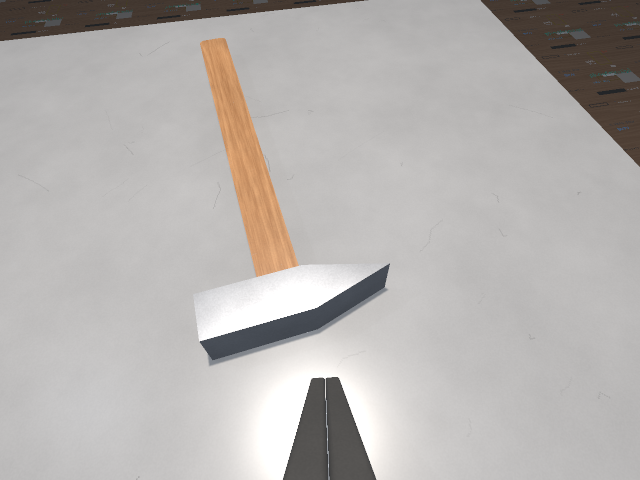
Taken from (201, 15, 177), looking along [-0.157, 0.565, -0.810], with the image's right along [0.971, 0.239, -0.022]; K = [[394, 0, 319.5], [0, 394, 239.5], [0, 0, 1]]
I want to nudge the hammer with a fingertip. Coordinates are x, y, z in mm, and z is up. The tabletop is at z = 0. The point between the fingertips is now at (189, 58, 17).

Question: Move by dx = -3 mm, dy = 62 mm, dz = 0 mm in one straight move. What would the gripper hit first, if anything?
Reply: The hammer
